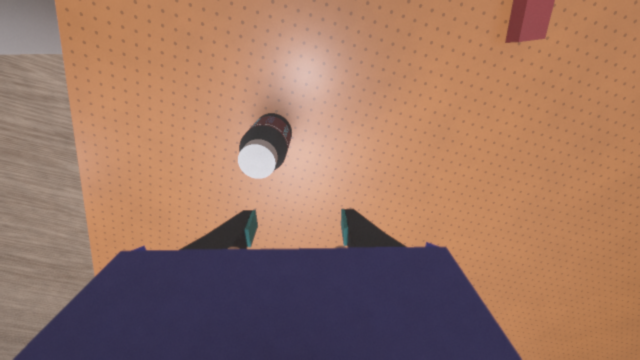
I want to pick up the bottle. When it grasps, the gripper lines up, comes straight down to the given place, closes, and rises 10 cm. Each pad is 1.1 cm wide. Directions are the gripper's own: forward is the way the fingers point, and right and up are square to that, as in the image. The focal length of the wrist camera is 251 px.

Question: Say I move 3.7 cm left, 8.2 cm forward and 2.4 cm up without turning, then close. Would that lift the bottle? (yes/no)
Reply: no

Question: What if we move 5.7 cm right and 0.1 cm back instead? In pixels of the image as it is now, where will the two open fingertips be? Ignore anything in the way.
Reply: (365, 217) and (449, 216)

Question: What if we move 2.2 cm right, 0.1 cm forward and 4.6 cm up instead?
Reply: (294, 131) and (392, 130)

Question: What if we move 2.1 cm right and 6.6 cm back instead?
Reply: (281, 347) and (430, 345)

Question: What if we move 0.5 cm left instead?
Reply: (248, 217) and (331, 216)

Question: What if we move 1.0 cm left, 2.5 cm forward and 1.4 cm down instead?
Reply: (253, 213) and (321, 212)

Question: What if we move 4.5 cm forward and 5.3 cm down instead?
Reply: (277, 239) and (333, 239)

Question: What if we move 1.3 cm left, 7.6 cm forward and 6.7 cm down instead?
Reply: (269, 229) and (317, 229)

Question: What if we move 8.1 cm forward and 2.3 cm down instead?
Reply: (280, 184) and (331, 183)
